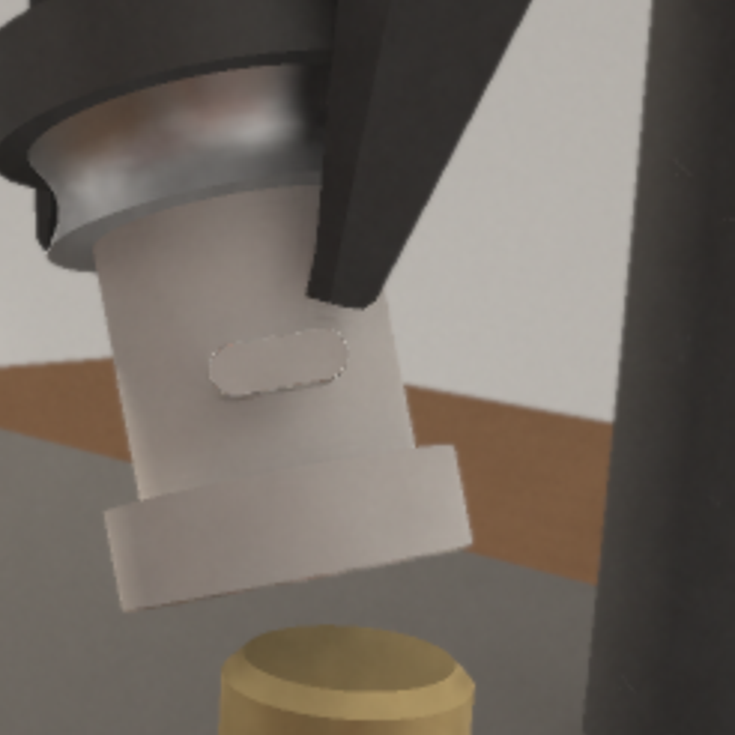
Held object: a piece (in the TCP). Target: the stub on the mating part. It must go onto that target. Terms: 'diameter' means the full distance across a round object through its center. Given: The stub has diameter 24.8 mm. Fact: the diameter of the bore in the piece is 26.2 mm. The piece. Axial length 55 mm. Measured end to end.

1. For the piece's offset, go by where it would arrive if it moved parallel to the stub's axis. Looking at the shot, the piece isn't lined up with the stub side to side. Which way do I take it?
Right

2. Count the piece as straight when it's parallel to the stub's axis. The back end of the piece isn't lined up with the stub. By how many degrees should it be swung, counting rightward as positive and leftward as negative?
+15°

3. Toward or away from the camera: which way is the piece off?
Away from the camera

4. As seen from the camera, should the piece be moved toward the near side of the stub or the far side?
near

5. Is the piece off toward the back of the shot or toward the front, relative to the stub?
Toward the back

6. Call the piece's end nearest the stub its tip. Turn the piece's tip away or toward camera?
away

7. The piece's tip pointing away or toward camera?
toward
